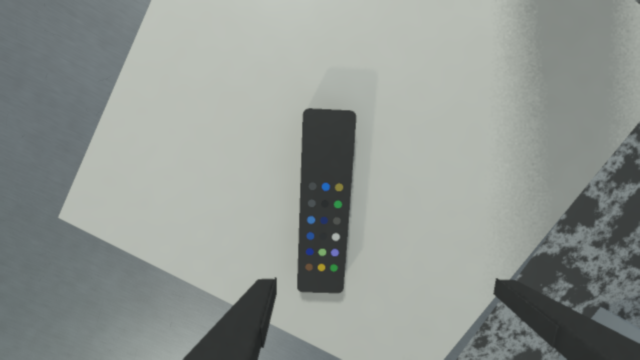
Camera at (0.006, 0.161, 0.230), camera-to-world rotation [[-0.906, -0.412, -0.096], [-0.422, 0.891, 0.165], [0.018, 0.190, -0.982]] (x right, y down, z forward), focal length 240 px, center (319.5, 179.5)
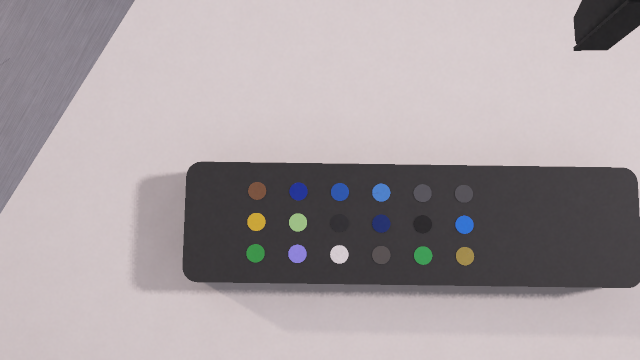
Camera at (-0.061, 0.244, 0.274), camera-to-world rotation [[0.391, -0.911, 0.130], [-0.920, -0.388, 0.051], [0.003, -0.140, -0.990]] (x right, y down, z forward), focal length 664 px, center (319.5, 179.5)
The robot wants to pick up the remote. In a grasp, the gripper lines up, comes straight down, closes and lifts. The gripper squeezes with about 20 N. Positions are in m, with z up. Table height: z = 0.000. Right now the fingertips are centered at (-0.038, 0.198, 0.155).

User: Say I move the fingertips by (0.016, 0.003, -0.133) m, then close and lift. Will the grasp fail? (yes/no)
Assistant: yes

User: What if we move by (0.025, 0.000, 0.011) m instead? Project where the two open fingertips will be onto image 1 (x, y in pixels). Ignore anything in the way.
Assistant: (192, 276) and (450, 277)

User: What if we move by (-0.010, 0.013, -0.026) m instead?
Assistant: (294, 281) and (456, 281)
